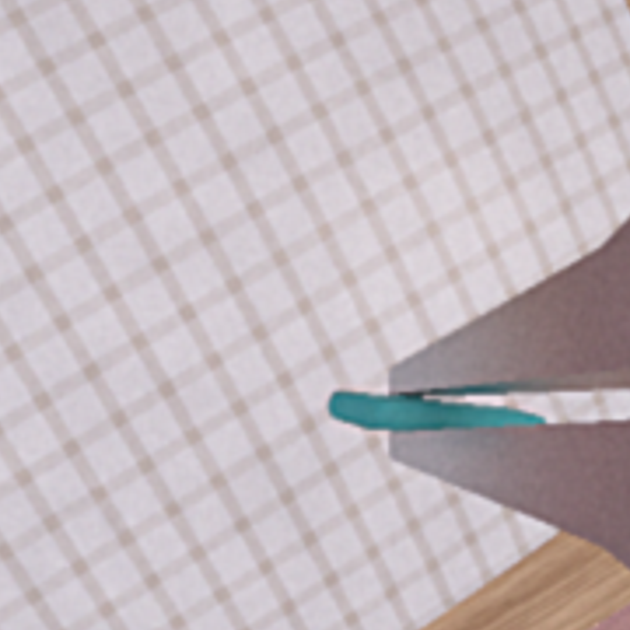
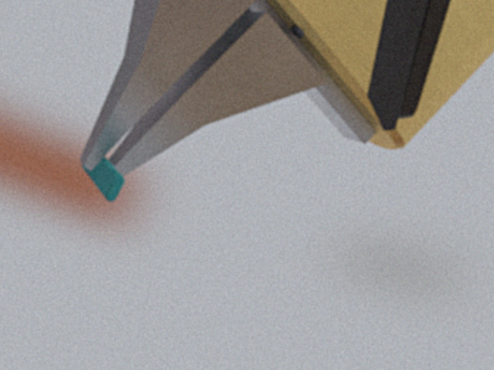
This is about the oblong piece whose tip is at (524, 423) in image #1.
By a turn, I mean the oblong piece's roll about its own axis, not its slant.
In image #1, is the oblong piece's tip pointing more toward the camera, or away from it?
away
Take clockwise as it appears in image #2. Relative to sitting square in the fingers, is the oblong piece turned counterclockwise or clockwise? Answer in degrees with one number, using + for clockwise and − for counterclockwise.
-15
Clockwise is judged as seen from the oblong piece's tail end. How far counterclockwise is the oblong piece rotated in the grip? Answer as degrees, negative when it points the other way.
-15
